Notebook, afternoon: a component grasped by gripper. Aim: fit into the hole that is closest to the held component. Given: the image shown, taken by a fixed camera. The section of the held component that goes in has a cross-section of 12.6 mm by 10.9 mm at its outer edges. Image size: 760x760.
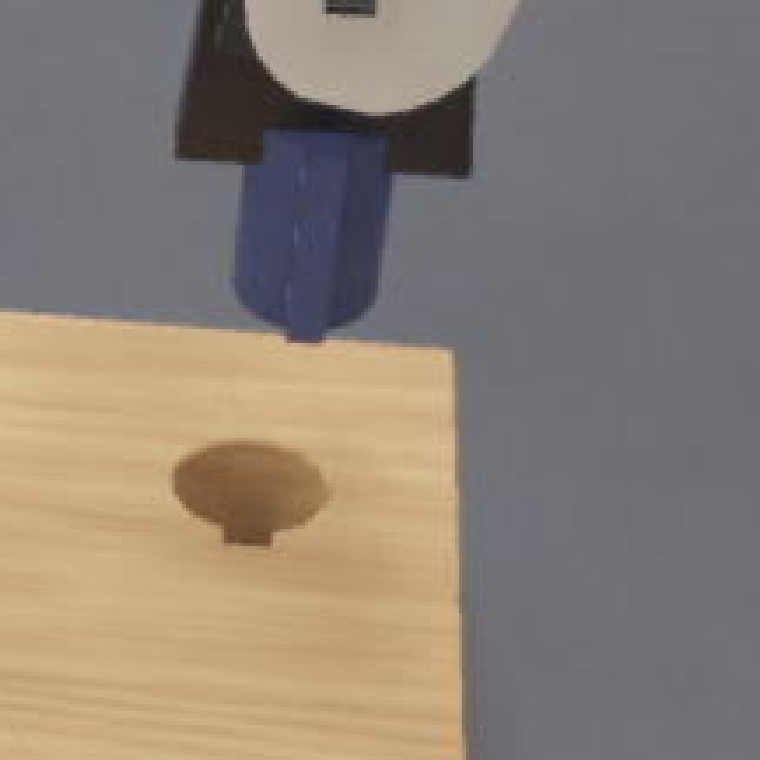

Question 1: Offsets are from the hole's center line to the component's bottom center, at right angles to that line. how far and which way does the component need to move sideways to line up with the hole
2.2 mm left
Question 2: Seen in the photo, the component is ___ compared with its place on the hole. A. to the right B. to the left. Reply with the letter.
A
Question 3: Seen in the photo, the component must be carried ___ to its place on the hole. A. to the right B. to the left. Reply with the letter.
B
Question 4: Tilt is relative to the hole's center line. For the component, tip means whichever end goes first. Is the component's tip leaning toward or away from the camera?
It's leaning away from the camera.
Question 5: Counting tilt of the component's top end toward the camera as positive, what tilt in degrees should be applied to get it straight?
-2.7°
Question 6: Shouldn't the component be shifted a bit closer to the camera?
Yes
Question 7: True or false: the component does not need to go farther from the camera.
True
